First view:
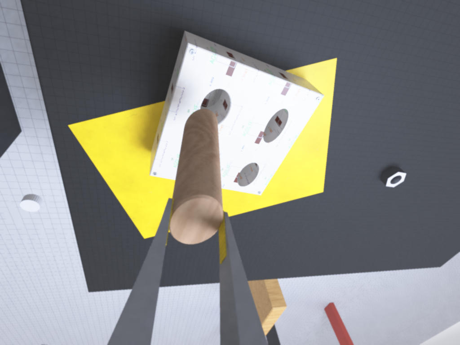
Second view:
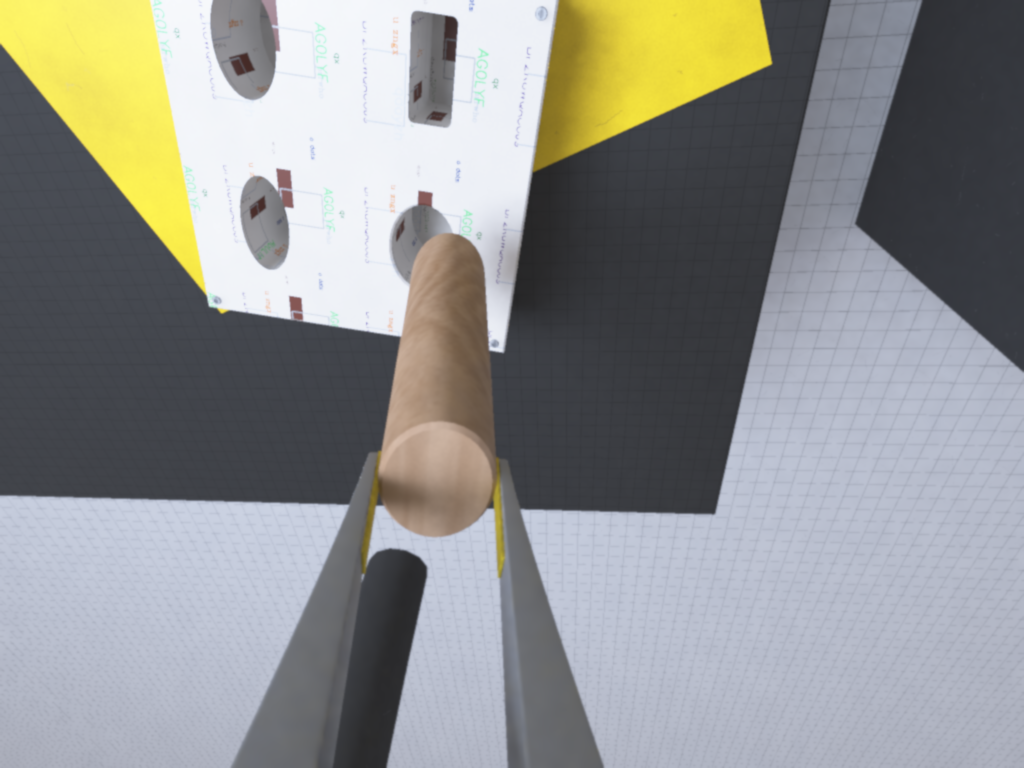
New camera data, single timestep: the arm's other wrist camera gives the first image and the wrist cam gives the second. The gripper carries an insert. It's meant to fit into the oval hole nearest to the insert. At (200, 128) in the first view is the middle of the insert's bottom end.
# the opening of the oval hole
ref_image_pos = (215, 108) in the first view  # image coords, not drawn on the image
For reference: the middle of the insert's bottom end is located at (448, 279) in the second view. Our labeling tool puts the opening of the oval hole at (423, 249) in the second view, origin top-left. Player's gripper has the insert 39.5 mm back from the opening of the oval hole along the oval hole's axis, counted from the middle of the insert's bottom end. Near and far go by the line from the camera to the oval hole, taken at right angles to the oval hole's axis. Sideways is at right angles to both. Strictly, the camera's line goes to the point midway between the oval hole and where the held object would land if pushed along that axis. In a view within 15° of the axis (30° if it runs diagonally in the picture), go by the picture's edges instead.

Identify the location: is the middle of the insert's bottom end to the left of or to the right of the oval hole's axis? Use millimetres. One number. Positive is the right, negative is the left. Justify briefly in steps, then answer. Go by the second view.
Leading end at (448, 279), oval hole at (423, 249)
Gap along the axis ≈ 39.5 mm
Pushed straight in, it lands at (462, 242)
Its miss has a component of 33.0 px to the right
Scale that way ≈ 2.19 px/mm
Offset = 33.0 / 2.19 = 15.1 mm
Answer: +15.1

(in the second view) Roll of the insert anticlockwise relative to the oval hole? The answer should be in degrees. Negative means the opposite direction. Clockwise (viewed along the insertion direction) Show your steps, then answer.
Across its leading end, its midline runs from (414, 276) to (481, 282)
Matched to the oval hole, that would run from (414, 276) to (481, 282)
So it's rolled about 0°
Answer: 0

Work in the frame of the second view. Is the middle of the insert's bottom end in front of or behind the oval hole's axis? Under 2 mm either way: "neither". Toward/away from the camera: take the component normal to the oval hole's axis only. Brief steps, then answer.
The second view: leading end at (448, 279), oval hole at (423, 249)
The first view: leading end at (200, 128), oval hole at (215, 108)
Let g be the gap along the axis, d the offset away from the second view's camera, and s the offset to the right in the second view
s ≈ 15.1 mm
In the second view it looks 5.7 mm out along the axis: 0.44 g + 0.9 d - 0.06 s = 5.7
In the first view it looks 13.0 mm out along the axis: 0.46 g - 0.5 d - 0.73 s = 13.0
Solving: g = 39.3 mm, d = -11.9 mm
Answer: in front

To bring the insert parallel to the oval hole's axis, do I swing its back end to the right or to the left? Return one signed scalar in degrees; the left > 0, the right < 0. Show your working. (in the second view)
Leading end at (448, 279)
50 mm back along its center line: (444, 347)
If it were straight, that would be at (424, 344)
The difference has a component of 19.9 px to the right
At about 2.99 px/mm, that's 19.9 / 2.99 = 6.7 mm
Its back end leans asin(6.7 / 50) = 8° that way, so its leading end points to the left
Answer: +8

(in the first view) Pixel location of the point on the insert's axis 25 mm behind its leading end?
(199, 142)

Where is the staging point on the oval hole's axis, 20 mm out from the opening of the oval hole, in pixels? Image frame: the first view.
(218, 117)

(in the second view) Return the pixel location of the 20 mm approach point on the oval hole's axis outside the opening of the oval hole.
(414, 267)

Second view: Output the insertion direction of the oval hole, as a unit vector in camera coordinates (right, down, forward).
[0.09, -0.58, 0.81]

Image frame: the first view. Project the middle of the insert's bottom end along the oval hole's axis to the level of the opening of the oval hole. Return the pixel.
(196, 109)

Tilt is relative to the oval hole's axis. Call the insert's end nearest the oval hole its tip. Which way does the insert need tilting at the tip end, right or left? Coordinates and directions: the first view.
Left

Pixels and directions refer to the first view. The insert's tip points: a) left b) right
b
